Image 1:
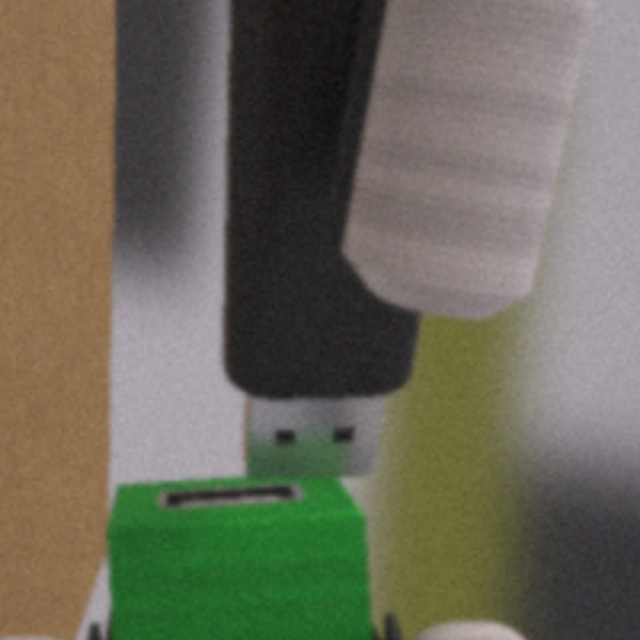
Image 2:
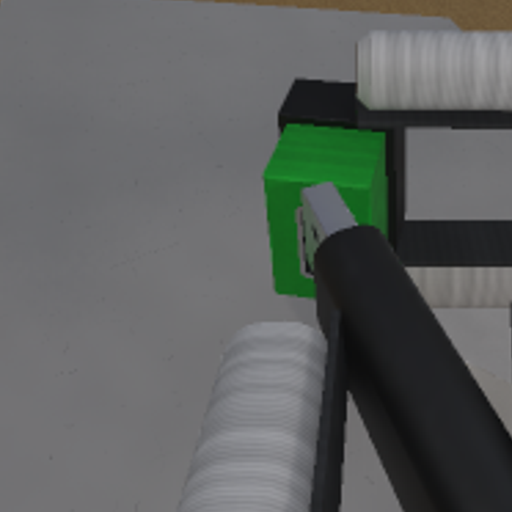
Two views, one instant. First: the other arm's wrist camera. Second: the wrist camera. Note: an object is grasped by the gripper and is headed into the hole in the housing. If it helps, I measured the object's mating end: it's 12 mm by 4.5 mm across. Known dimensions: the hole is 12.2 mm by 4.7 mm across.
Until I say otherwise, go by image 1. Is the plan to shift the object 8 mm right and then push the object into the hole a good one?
Not yet. That move goes the wrong way. Swing the object's back end 5 degrees left and 32 degrees to the far side, pivoting on its leading end. Move the object 8 mm left. Then guide it straight in.
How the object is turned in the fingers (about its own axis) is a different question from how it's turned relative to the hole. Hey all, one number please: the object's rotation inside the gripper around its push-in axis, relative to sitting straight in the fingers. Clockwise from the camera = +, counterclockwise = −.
3°
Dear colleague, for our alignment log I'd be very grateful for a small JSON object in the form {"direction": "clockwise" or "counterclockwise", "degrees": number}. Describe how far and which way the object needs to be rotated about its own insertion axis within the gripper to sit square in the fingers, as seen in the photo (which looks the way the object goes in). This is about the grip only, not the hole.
{"direction": "counterclockwise", "degrees": 3}
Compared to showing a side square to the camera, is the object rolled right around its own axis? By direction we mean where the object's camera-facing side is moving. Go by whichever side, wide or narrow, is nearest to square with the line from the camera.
Yes
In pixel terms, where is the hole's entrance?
(230, 495)
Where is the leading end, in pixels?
(306, 462)
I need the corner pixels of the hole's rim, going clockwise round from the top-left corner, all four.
(167, 493), (290, 485), (296, 498), (166, 506)
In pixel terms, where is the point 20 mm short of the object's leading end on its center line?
(322, 292)
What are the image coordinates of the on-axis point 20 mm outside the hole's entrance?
(217, 290)
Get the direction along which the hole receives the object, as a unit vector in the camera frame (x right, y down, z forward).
[0.06, 1.00, 0.01]
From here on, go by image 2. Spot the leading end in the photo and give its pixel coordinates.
(318, 219)
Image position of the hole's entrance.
(319, 244)
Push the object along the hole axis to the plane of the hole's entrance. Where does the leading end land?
(323, 205)
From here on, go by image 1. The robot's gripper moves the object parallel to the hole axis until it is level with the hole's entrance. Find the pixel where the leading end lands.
(308, 493)
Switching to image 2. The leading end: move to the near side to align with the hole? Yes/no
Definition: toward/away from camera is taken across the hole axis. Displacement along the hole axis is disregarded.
No
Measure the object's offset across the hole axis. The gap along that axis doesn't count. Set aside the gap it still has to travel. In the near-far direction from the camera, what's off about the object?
It's too near the camera.
